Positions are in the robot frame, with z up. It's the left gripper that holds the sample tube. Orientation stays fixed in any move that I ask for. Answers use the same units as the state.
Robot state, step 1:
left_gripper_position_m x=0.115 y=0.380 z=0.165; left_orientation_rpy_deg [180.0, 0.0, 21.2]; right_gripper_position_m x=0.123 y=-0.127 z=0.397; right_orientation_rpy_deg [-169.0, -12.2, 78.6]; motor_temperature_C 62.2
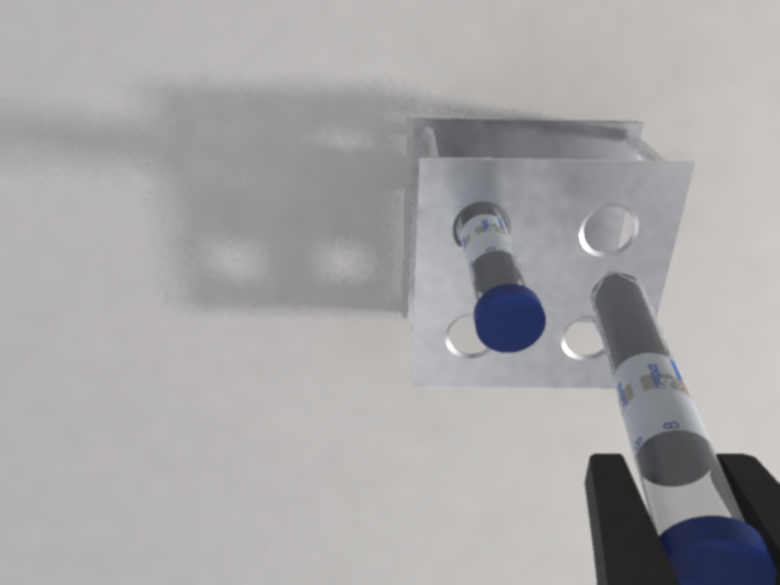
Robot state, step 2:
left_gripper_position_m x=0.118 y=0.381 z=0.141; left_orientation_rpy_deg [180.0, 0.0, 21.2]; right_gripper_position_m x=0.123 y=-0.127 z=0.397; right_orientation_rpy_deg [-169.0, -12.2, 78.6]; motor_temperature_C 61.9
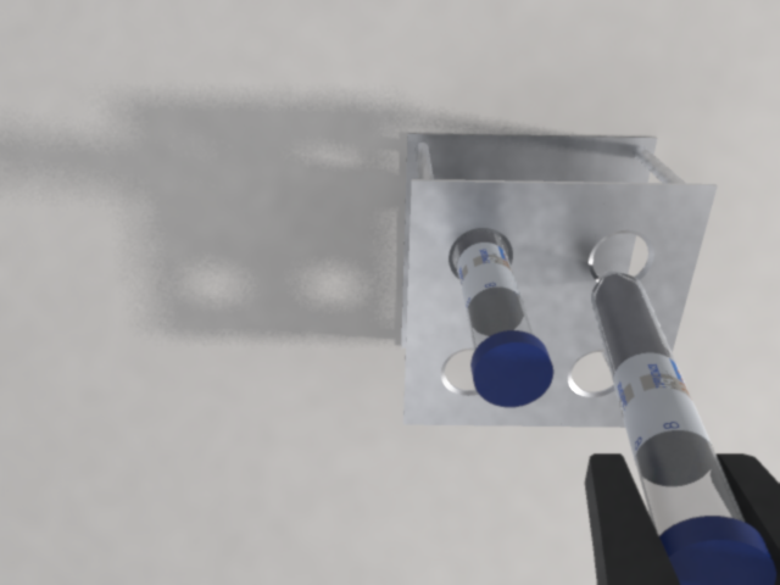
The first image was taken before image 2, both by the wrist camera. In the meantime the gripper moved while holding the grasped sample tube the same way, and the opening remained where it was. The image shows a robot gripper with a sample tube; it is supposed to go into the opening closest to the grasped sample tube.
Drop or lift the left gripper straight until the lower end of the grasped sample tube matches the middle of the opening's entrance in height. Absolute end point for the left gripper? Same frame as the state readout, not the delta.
x=0.118 y=0.381 z=0.141
